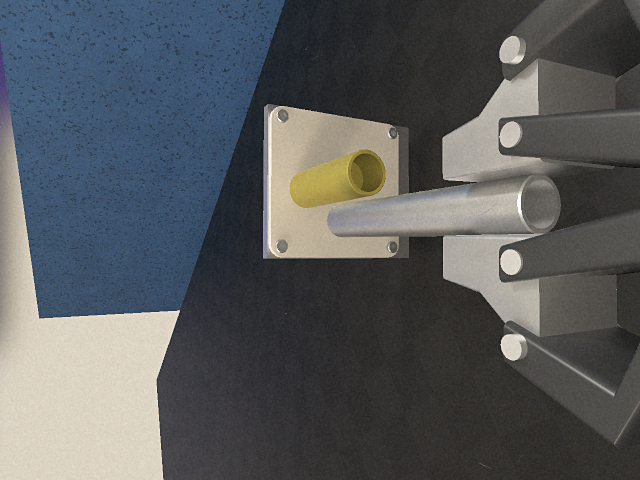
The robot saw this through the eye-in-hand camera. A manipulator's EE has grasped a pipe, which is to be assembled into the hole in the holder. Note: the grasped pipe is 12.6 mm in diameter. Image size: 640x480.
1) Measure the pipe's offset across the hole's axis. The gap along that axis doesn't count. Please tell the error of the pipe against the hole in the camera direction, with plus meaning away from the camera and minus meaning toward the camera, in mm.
-15.9 mm
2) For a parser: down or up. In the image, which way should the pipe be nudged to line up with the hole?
up
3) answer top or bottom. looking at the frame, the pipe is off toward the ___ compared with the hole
bottom
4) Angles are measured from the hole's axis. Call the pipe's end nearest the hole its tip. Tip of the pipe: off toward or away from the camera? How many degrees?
Away, 3°
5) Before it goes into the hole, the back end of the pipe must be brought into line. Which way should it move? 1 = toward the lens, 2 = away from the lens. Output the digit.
2
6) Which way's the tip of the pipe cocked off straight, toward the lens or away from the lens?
Away
